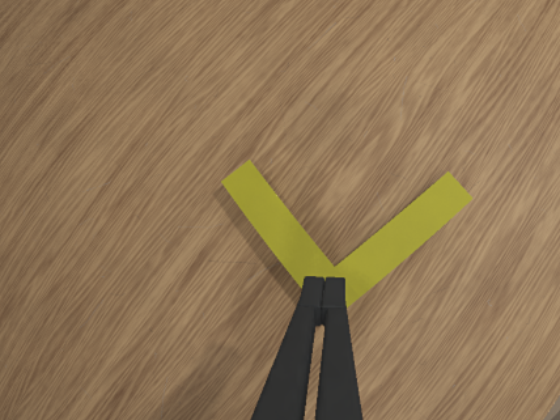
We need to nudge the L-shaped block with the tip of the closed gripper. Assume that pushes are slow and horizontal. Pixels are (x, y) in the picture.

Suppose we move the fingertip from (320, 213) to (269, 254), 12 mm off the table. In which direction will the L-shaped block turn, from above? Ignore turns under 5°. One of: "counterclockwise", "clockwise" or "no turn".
counterclockwise
